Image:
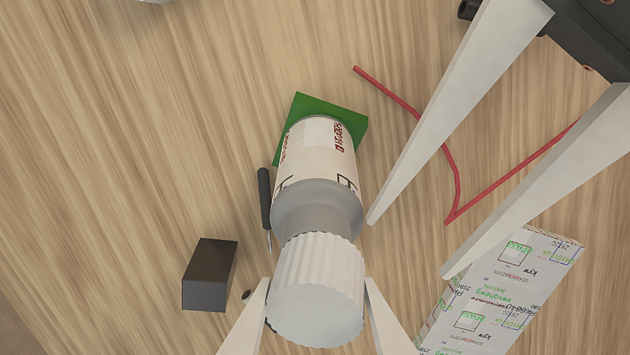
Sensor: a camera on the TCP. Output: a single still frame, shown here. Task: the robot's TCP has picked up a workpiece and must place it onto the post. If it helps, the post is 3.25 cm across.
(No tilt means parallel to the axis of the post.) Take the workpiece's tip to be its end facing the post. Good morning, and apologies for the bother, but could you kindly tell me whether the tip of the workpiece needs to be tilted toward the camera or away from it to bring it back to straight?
Toward
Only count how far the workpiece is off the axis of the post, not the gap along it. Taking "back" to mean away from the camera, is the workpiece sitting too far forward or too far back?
too far back
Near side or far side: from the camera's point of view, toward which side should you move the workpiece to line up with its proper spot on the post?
Near side
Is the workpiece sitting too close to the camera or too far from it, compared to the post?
Too far
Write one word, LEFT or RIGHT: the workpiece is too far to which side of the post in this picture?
RIGHT
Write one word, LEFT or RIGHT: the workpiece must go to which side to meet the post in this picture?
LEFT
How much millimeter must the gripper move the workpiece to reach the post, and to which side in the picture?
2.5 mm to the left
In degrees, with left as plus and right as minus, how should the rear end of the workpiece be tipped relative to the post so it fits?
-7°
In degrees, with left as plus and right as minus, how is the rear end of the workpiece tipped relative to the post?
+7°
